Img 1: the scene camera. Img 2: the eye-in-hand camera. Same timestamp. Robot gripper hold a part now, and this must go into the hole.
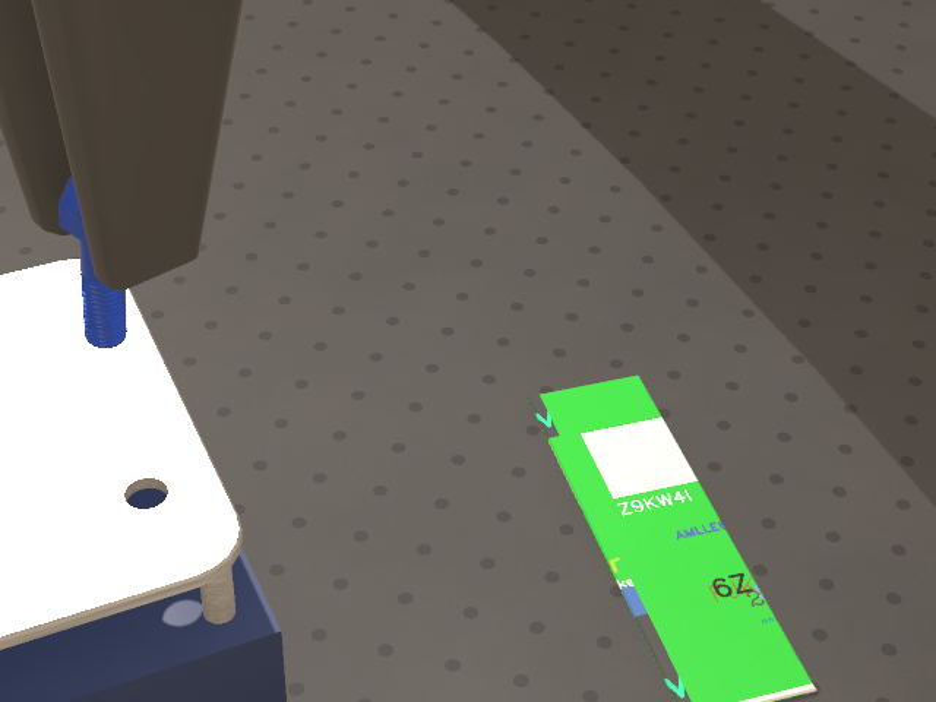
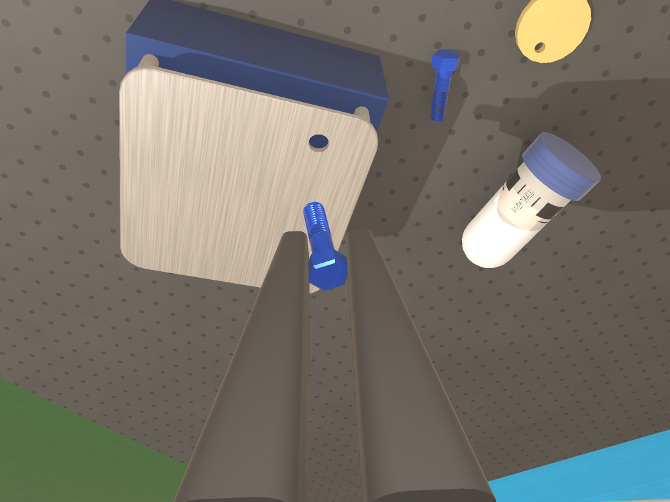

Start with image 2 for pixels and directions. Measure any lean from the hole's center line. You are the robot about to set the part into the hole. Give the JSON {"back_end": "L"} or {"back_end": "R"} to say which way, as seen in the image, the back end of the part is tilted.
{"back_end": "R"}
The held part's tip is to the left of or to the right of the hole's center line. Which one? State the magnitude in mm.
Left, 1.6 mm
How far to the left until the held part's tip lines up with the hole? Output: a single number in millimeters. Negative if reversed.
-1.6
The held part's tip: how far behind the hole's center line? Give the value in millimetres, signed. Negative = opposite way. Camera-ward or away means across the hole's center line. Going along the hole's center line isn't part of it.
1.8
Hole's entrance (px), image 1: (146, 493)
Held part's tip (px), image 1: (105, 334)
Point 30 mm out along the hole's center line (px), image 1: (124, 345)
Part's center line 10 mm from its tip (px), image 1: (103, 284)
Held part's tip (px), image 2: (313, 209)
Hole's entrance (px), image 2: (318, 143)
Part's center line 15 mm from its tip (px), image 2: (321, 245)
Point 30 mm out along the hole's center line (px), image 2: (319, 200)
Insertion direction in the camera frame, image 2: [-0.03, -0.68, 0.73]
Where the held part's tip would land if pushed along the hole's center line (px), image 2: (313, 148)
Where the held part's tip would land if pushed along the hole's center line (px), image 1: (130, 492)
